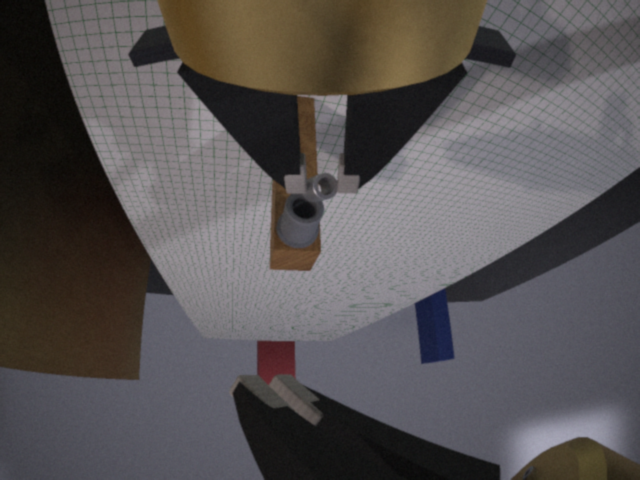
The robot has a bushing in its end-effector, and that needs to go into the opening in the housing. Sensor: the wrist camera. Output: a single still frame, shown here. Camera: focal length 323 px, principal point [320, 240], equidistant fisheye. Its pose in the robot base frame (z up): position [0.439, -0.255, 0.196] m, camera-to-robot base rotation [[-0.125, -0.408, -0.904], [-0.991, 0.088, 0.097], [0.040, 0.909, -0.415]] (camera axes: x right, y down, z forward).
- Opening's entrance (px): [305, 206]
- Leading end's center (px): [313, 189]
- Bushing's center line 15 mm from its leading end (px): [325, 186]
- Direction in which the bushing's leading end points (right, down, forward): [-0.37, -0.04, 0.93]
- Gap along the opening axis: 5.8 mm
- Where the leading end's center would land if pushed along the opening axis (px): [311, 196]
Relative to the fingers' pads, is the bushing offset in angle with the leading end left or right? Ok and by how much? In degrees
Left, 22°
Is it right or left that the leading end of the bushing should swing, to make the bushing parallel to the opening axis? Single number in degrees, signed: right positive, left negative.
+17
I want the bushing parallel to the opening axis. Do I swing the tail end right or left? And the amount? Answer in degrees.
Left, 17°
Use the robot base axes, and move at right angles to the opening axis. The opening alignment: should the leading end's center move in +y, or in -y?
+y
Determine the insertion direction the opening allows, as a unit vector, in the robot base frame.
[-0.94, 0.33, 0.00]
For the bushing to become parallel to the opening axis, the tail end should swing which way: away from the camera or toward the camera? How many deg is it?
Away, 22°
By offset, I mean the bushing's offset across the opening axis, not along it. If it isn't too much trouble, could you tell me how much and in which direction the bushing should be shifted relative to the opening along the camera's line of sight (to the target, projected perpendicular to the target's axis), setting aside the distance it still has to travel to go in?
7.1 mm toward the camera
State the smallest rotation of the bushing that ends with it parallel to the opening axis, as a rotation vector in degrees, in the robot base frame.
[9, 25, 10]
